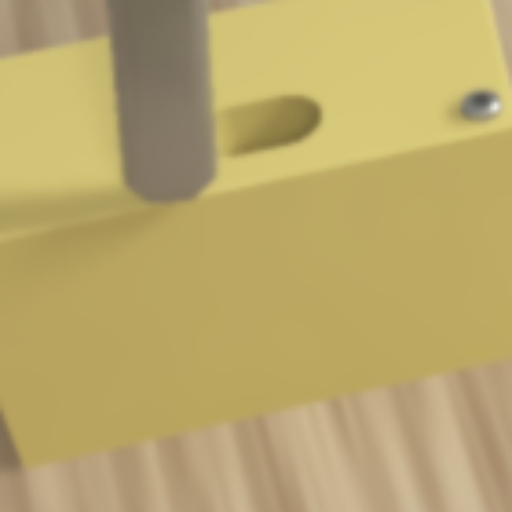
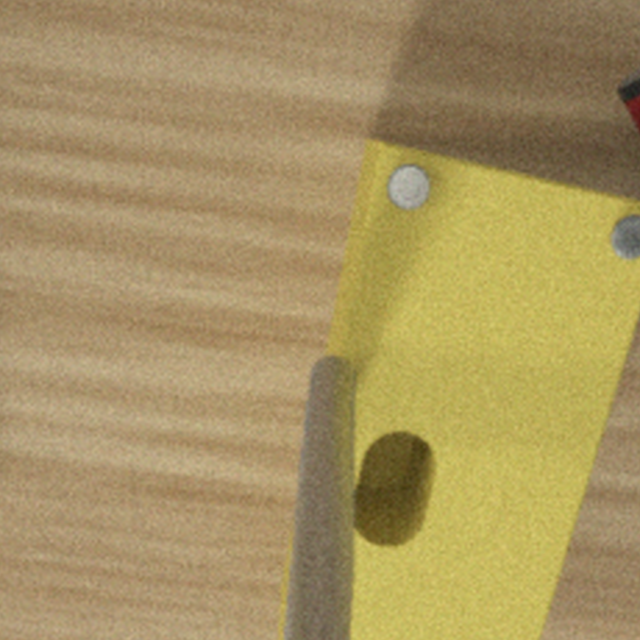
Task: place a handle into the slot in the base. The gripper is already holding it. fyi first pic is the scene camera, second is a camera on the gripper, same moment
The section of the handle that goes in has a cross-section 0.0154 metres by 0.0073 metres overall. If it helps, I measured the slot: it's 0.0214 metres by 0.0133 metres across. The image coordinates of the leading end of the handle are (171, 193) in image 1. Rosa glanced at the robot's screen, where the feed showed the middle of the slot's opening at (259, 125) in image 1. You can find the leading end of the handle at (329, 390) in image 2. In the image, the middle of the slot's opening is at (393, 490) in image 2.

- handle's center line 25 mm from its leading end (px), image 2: (326, 458)
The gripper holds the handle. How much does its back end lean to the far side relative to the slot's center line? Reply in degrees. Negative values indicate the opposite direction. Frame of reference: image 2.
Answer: 10
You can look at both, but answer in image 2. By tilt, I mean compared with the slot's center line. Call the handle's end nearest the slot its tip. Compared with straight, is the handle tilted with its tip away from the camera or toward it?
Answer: It's tilted with its tip toward the camera.
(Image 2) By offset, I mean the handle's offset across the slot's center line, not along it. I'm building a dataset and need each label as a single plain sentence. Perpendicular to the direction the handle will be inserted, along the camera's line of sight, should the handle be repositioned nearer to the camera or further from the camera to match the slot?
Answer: It should be repositioned further from the camera.
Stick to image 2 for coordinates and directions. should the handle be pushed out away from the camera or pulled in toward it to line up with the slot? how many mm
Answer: pushed out away from the camera, 19.6 mm
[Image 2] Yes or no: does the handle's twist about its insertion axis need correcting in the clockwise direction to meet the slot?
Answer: Yes
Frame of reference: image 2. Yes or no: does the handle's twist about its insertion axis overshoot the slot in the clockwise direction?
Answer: No
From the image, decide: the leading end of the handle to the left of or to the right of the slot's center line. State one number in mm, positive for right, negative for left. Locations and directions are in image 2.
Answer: -8.2
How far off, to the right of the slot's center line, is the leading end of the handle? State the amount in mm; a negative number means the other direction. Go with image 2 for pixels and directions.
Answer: -8.2
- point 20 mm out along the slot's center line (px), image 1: (231, 32)
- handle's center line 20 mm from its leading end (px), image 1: (164, 96)
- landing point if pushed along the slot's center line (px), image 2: (329, 388)
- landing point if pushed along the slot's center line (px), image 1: (174, 201)
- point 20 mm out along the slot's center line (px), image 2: (402, 529)
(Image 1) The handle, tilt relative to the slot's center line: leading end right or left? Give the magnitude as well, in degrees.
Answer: left, 10°
